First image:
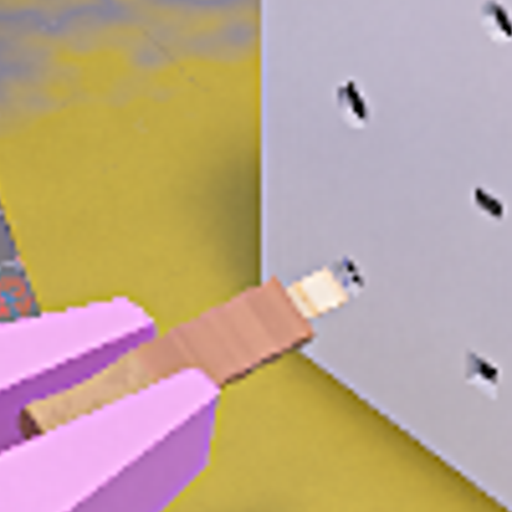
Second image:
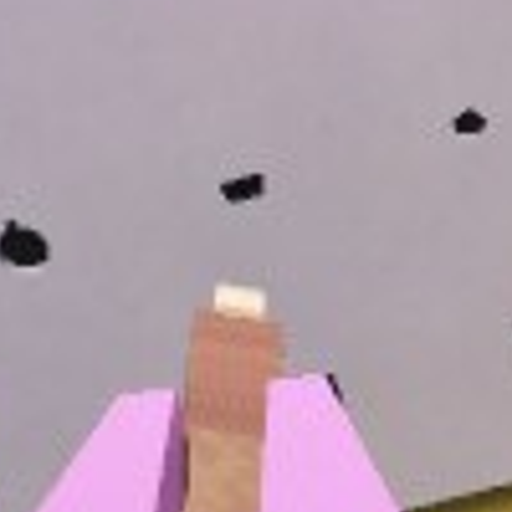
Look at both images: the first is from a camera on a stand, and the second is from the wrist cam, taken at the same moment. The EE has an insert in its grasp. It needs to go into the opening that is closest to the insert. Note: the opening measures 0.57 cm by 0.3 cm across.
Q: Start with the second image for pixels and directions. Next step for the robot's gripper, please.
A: Roll the insert 29° counterclockwise, as seen from its tail end. Then push it straight in.
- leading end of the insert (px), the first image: [334, 287]
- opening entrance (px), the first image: [488, 203]
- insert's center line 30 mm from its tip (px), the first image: [164, 376]
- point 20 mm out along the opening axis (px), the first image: [382, 261]
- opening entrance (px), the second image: [243, 189]
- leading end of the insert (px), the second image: [239, 297]
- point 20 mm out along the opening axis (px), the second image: [240, 261]
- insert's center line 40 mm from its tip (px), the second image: [227, 493]
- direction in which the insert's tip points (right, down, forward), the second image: [-0.07, -0.58, 0.81]
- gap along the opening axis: 28.8 mm
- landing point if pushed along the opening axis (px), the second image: [243, 189]
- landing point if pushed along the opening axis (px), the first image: [488, 204]
